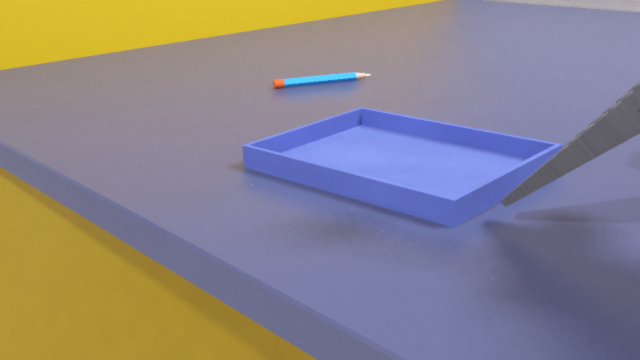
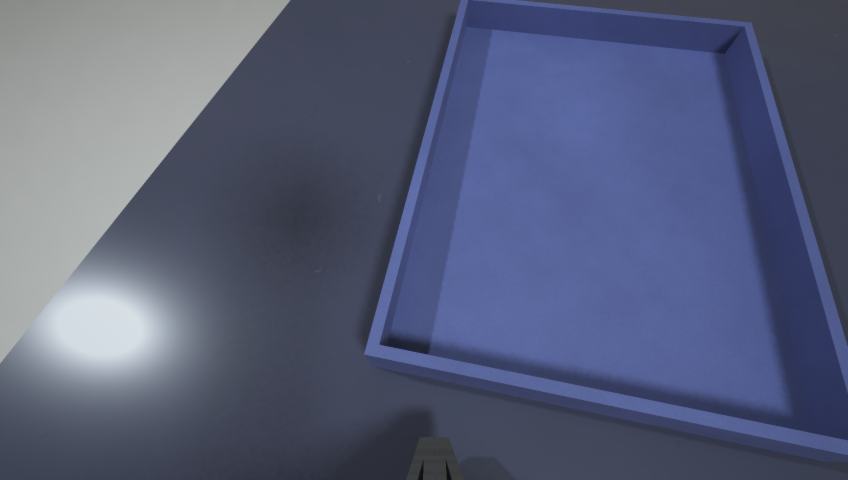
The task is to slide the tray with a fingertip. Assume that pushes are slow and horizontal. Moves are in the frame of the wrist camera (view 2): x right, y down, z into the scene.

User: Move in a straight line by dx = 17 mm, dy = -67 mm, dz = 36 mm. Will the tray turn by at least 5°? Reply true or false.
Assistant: true

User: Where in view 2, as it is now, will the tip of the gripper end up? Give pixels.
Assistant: (475, 226)

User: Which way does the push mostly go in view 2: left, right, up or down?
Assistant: up

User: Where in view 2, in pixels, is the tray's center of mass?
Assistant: (590, 171)
